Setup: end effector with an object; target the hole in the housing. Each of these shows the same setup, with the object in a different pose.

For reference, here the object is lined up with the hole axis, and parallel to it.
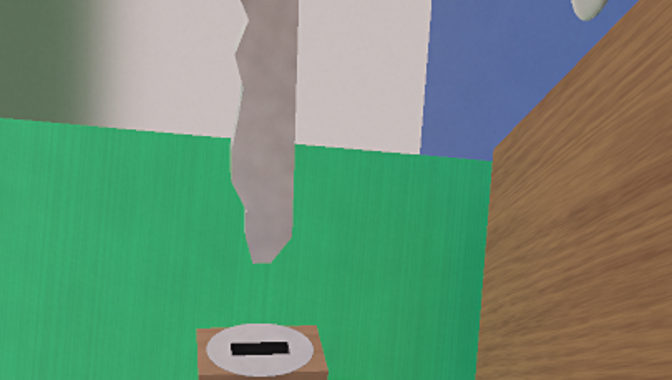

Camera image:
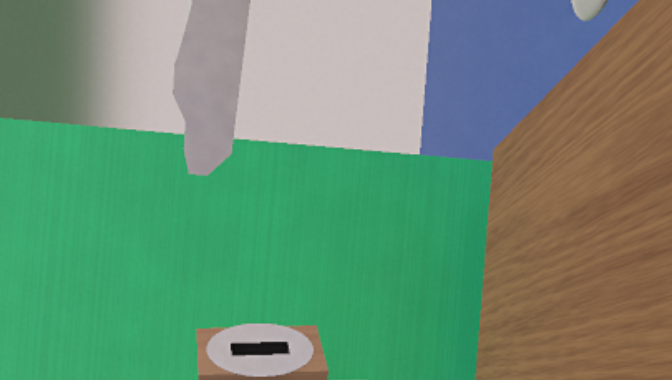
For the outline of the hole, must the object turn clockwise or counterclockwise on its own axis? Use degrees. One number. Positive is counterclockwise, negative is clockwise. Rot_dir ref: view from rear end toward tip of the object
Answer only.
+1
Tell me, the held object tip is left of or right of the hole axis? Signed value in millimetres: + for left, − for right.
+7
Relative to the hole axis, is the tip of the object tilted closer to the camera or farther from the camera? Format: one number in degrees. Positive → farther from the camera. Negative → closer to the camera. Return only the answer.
+17
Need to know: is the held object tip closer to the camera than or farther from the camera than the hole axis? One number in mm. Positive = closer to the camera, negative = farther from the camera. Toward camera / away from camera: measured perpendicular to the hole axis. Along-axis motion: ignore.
-3
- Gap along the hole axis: 21 mm
